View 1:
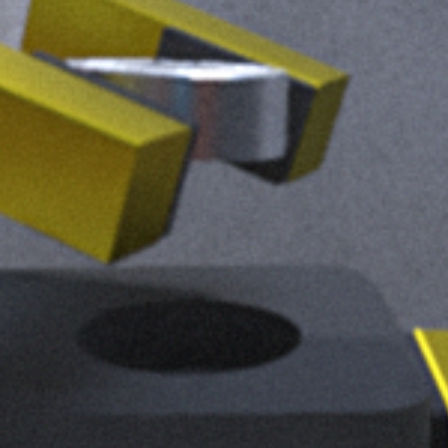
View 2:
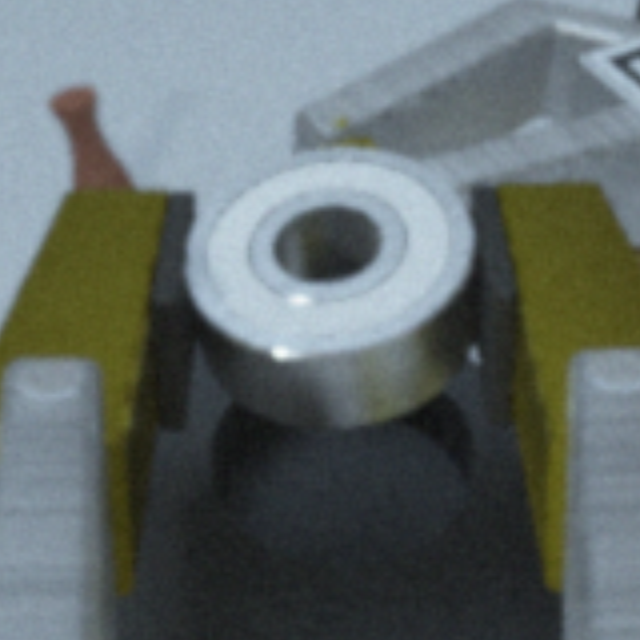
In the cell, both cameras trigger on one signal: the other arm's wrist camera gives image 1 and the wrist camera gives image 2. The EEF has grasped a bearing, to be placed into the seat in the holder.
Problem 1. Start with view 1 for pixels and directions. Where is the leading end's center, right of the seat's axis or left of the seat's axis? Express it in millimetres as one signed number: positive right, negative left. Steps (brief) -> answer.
Leading end at (171, 148), seat at (189, 334)
Gap along the axis ≈ 20.9 mm
Pushed straight in, it lands at (173, 330)
Its miss has a component of 15.5 px left
Scale that way ≈ 8.95 px/mm
Offset = 15.5 / 8.95 = 1.7 mm
Final answer: -1.7

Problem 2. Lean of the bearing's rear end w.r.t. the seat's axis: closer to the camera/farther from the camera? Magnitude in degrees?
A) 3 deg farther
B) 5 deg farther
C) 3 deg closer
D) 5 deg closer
B

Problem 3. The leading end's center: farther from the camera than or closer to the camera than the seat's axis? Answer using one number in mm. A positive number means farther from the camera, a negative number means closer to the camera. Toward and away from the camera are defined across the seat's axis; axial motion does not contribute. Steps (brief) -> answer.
View 1: leading end at (171, 148), seat at (189, 334)
View 2: leading end at (340, 316), seat at (342, 453)
Let g be the gap along the axis, d the offset away from view 1's camera, and s the offset to the right in view 1
s ≈ -1.7 mm
In view 1 it looks 20.1 mm out along the axis: 0.94 g + 0.33 d = 20.1
In view 2 it looks 0.0 mm across the axis (right is positive): -0.86 d - 0.51 s = 0.0
Solving: g = 21.0 mm, d = 1.0 mm
Final answer: +1.0
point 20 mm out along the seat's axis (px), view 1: (187, 158)
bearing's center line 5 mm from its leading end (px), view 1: (172, 101)
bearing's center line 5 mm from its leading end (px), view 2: (333, 275)
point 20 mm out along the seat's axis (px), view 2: (340, 306)
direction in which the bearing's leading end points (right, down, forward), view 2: [0.12, 0.78, 0.61]
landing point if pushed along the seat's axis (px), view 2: (342, 470)

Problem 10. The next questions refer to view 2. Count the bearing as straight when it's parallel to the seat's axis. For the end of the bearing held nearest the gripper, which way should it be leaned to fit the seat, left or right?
right

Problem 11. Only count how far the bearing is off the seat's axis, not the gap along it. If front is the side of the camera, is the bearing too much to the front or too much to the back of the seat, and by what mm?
Too much to the front, 2.0 mm.
